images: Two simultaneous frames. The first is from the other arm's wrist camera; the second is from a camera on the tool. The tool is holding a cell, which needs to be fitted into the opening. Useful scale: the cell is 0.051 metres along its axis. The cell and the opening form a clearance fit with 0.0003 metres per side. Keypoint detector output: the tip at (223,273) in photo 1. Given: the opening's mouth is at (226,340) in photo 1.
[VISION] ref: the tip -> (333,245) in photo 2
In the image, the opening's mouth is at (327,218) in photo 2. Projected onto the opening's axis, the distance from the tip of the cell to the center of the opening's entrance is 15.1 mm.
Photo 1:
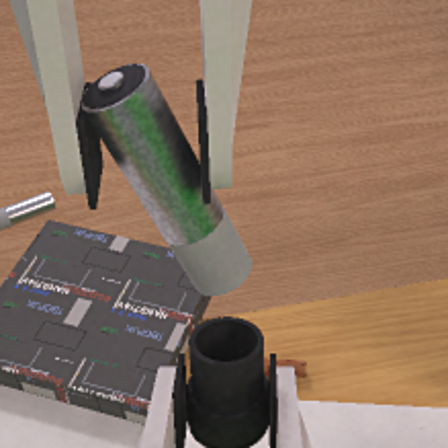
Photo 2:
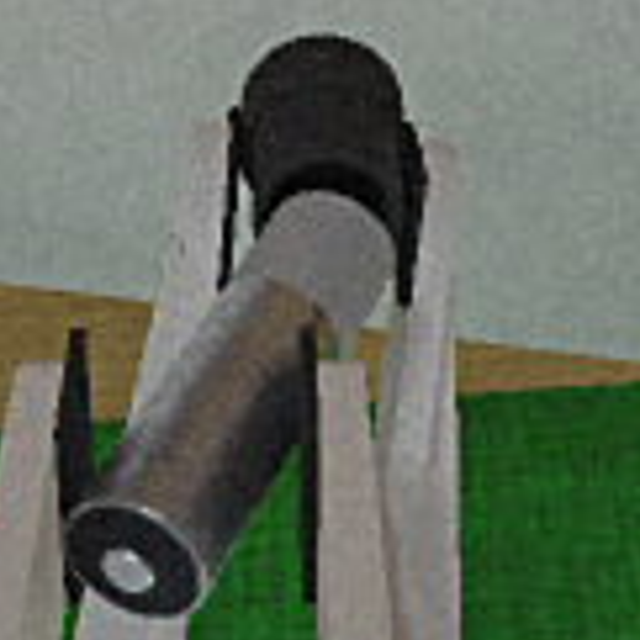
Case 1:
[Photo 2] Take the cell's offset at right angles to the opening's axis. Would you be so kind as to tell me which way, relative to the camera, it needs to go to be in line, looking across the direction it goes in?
Away from the camera

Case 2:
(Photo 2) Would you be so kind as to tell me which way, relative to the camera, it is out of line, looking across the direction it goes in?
Toward the camera

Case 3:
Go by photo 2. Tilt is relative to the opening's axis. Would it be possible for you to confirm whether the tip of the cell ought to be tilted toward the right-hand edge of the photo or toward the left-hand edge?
It ought to be tilted toward the left-hand edge.

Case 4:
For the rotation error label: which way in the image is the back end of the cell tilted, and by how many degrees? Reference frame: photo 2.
Left, 23°

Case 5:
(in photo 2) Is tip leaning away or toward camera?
toward
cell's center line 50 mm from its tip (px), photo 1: (113,85)
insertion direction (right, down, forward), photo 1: [-0.02, 0.77, 0.63]
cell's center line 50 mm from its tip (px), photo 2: (131,563)
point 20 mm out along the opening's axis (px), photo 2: (333,314)
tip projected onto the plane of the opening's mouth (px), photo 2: (329,176)
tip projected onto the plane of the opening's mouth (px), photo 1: (225,325)
